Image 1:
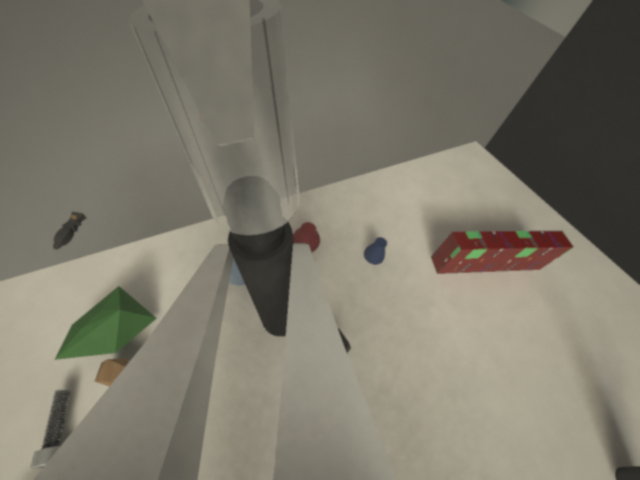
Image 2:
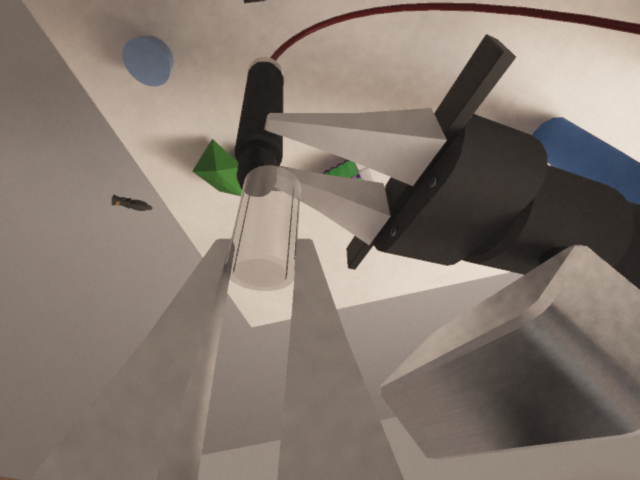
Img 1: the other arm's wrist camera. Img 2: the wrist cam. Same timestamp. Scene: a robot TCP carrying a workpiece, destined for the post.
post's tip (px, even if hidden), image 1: (248, 192)
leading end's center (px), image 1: (256, 202)
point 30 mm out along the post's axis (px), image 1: (217, 76)
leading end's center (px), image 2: (272, 187)
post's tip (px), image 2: (256, 185)
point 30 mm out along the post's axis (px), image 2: (250, 246)
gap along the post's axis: 2.7 mm
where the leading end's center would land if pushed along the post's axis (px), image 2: (273, 182)
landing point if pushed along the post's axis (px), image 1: (257, 209)

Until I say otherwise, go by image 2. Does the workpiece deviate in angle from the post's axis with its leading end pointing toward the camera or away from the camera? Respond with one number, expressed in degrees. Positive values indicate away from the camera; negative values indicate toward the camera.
-1

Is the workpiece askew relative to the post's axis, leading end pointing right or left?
right

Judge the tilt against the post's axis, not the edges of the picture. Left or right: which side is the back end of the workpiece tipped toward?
Left

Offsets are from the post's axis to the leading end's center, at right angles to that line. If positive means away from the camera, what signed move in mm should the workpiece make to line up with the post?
+2.3 mm

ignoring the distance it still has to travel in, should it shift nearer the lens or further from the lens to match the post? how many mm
further from the lens, 2.3 mm

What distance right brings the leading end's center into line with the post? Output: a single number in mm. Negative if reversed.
-6.4

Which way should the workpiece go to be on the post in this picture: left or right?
left
